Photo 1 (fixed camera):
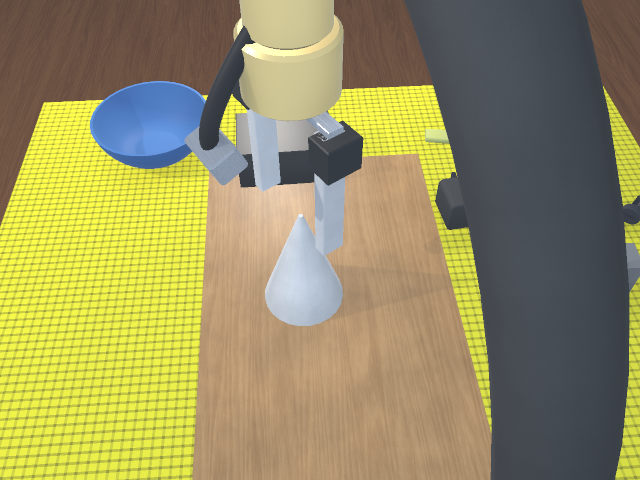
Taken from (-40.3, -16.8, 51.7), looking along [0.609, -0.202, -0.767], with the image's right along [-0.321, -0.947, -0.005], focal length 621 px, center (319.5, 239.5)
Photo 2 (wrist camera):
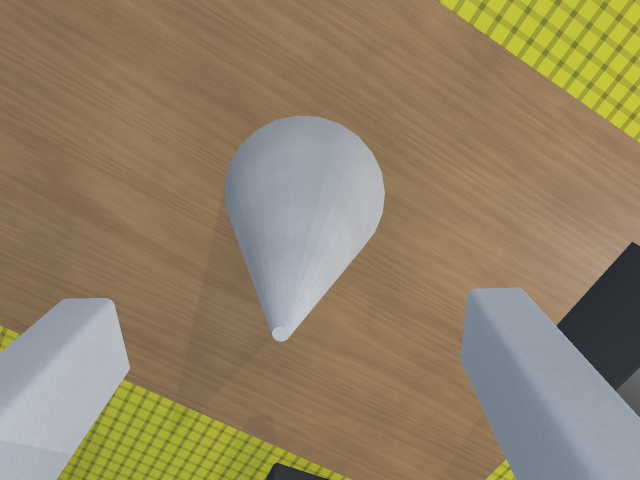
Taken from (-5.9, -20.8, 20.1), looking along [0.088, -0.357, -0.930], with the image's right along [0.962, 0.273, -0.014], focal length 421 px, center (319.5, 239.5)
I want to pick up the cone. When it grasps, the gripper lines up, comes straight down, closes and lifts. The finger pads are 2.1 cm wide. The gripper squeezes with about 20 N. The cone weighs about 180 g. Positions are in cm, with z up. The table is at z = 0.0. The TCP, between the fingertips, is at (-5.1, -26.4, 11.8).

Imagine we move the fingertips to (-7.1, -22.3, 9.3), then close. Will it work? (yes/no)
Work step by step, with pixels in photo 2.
Open fingertips: (105, 125) and (422, 113)
Their height above the table: 9.3 cm
Way in: clear.
Between the pads: nothing. They close 2.7 cm to the side of it.
Answer: no

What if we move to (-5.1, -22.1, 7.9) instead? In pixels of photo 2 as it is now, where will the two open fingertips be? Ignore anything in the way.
(203, 133) and (484, 123)

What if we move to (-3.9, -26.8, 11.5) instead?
(177, 353) and (500, 347)

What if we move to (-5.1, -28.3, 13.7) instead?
(72, 463) and (453, 457)

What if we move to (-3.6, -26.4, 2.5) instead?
(252, 222) and (432, 217)

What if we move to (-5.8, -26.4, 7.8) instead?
(159, 258) and (406, 252)

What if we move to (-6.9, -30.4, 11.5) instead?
(45, 435) and (337, 431)

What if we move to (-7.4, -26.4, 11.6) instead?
(28, 308) and (368, 300)
